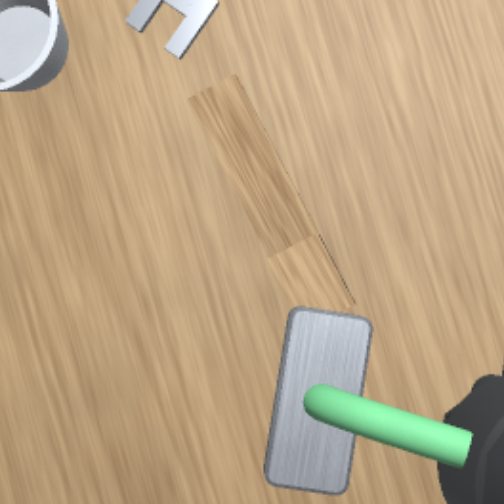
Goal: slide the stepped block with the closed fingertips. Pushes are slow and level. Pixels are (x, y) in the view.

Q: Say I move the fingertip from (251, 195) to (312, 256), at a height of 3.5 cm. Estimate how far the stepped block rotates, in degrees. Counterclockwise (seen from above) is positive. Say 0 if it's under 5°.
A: 0
